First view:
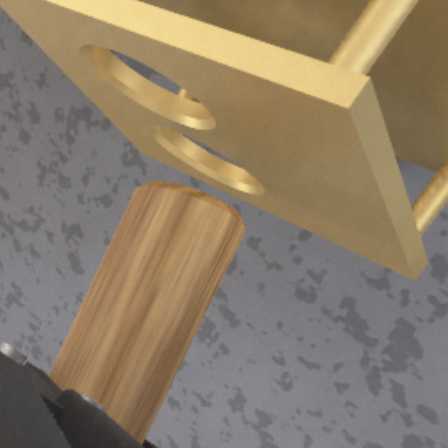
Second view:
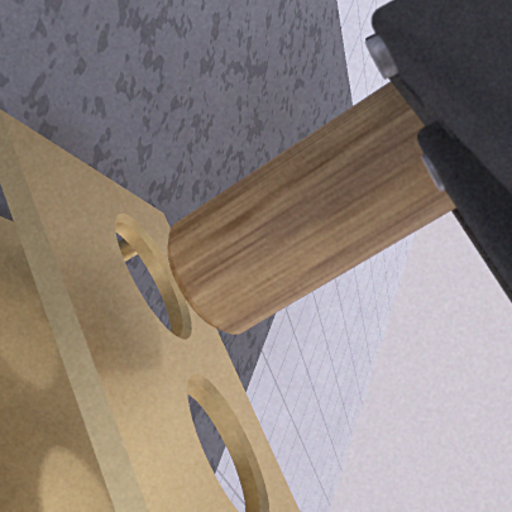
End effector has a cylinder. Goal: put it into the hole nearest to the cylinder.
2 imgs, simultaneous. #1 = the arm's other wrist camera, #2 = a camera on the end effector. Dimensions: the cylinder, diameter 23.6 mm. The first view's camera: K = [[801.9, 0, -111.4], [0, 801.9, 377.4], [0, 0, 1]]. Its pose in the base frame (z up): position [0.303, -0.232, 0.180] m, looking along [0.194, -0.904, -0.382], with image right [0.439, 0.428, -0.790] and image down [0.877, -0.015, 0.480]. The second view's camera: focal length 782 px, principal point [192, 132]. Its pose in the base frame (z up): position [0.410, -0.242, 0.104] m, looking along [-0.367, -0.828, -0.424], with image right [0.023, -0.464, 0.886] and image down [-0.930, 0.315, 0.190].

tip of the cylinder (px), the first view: [193, 201]
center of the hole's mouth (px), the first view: [205, 160]
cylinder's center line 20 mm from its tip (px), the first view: [151, 290]
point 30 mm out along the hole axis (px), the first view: [125, 278]
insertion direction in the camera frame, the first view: [0.51, -0.83, -0.23]
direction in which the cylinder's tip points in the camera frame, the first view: [0.40, -0.91, -0.10]
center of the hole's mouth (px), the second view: [154, 274]
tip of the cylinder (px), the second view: [200, 281]
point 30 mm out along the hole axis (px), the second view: [282, 200]
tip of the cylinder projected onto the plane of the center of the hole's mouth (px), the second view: [156, 307]
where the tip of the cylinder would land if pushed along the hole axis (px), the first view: [222, 158]
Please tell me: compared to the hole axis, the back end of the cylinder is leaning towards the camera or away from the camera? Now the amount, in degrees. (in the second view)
10° towards
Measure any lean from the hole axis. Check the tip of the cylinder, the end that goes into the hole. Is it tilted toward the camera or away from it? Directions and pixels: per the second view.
Away from it
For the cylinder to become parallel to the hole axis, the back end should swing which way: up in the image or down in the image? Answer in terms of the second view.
down
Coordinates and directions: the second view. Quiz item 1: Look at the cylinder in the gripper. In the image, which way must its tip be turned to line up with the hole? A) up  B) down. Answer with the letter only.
A
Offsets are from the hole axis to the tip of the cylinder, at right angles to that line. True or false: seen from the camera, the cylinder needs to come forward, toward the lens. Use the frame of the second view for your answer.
False
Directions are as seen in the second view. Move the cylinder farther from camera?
Yes
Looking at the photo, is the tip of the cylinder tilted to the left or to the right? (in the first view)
To the left.
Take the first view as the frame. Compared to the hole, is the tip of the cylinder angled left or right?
Left.
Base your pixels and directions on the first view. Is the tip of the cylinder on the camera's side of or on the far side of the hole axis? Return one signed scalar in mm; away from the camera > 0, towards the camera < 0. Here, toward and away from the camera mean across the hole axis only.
-10.7
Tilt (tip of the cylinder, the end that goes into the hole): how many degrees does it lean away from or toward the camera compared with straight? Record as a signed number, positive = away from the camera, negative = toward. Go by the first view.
6°
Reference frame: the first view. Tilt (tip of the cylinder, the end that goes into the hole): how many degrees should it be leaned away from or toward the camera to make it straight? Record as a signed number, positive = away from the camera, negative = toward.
-6°
